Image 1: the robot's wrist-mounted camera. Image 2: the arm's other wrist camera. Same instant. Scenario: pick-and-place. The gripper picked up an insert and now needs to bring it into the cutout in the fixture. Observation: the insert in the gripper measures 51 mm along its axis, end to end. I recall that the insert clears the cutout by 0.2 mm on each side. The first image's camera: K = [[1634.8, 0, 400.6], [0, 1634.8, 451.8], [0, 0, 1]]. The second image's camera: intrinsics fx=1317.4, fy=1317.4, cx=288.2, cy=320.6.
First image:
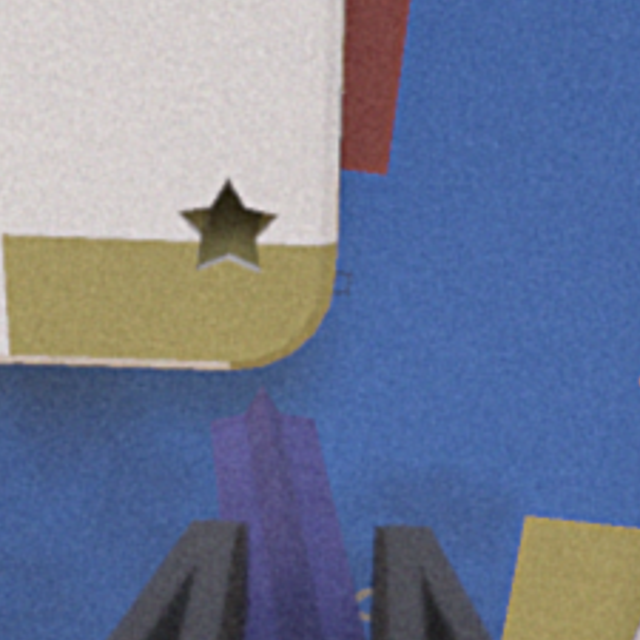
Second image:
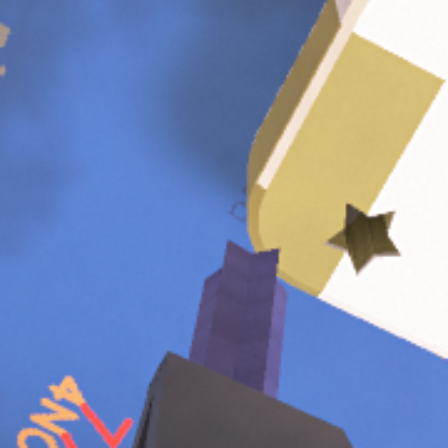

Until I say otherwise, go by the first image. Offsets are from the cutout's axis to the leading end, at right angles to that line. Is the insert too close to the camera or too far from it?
Too far
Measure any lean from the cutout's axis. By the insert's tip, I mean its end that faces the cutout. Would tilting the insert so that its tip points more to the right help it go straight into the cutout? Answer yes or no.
yes
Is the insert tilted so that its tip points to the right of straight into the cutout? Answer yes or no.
no
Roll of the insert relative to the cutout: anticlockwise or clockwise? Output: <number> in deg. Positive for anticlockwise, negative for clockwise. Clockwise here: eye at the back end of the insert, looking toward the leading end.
0
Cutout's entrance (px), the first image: x=228, y=229
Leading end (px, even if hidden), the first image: x=261, y=432
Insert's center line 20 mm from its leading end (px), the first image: x=279, y=540
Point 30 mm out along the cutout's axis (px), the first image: x=199, y=346
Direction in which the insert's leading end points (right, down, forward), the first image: [-0.15, -0.44, 0.89]
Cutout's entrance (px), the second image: x=365, y=238
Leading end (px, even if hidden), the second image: x=248, y=272
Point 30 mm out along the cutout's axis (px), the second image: x=385, y=347
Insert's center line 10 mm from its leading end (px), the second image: x=241, y=319
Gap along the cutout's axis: 16.4 mm
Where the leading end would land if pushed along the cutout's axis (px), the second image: x=250, y=219
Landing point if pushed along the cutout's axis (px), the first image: x=271, y=363
